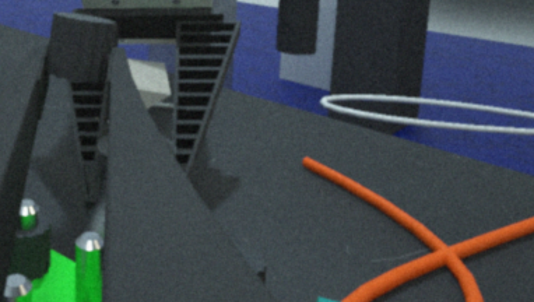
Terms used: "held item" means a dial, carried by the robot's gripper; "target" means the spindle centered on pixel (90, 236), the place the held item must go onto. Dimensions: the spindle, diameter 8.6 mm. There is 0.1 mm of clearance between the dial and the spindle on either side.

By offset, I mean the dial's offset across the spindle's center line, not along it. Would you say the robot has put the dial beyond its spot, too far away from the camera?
No
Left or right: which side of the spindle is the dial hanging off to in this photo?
left
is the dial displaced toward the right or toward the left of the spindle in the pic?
toward the left
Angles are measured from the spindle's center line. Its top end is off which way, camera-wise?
Away from the camera.
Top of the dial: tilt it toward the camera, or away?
Toward
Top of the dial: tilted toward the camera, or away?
Away
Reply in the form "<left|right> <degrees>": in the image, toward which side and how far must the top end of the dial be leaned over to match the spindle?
left 8
